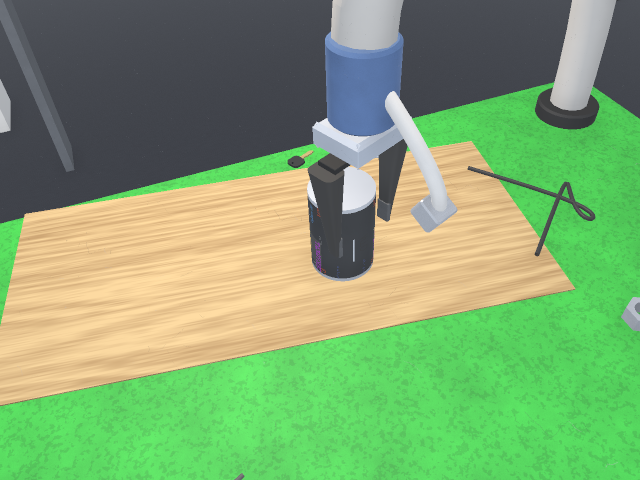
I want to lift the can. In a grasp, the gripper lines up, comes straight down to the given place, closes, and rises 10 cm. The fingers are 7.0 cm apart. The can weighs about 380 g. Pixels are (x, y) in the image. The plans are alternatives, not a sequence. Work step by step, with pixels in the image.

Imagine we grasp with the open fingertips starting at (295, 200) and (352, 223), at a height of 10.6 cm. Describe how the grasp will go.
Way in: clear.
The fingers overlap it by 0.4 cm from their tips.
They meet a corner or a slope.
That's too steep for friction to hold.
Answer: It slips out as the fingers close.

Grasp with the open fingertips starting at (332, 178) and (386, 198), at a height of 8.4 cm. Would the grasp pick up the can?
Way in: clear.
The fingers overlap it by 2.6 cm from their tips.
They meet a corner or a slope.
That's too steep for friction to hold.
Answer: No.
